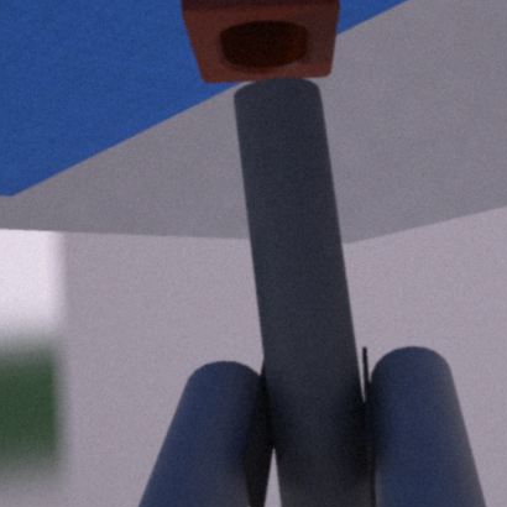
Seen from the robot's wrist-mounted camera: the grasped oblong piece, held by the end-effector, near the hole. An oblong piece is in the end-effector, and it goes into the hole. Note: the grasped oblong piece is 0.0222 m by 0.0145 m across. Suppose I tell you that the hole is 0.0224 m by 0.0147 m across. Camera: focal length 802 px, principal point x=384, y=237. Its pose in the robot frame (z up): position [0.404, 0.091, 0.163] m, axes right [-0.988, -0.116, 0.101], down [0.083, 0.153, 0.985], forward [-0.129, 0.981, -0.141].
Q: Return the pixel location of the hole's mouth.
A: x=265, y=49
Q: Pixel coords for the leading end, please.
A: x=279, y=102
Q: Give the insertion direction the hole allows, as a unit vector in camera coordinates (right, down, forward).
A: [-0.10, -0.98, 0.14]
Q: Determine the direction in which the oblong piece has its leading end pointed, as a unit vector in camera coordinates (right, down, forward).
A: [-0.14, -0.97, 0.19]
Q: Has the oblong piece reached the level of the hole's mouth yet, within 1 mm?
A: No
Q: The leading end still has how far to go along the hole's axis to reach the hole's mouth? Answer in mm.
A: 9.7 mm
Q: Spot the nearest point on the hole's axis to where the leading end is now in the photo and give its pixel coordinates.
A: x=269, y=103
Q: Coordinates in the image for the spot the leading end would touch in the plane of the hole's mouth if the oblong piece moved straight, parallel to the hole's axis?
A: x=275, y=49
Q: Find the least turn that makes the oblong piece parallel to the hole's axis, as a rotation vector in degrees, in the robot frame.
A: [-3, 2, 0]
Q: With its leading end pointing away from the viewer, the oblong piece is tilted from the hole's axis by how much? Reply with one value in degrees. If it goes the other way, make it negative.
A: +2.9
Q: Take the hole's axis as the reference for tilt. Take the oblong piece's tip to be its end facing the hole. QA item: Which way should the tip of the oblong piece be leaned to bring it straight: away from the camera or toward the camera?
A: The tip should be leaned 2.9° toward the camera.
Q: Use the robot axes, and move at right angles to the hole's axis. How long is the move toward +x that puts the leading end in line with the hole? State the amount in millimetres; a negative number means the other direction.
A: +1.7
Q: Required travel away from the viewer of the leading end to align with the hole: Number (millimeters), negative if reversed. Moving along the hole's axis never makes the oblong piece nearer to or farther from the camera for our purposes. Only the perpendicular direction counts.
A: -0.3
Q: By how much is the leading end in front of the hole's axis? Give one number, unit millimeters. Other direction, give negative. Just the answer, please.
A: -0.3
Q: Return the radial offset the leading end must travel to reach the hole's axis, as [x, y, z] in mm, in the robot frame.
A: [1.7, -0.3, 0.0]
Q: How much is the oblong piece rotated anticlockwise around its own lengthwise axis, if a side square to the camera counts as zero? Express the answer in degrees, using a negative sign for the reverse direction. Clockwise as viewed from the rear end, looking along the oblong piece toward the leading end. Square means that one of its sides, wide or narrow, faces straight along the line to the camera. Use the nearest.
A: +4.4
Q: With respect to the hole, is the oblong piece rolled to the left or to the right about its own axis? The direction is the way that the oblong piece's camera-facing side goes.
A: Left
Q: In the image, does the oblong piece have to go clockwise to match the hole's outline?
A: Yes.
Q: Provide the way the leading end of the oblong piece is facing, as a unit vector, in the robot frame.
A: [0.04, 0.05, -1.00]
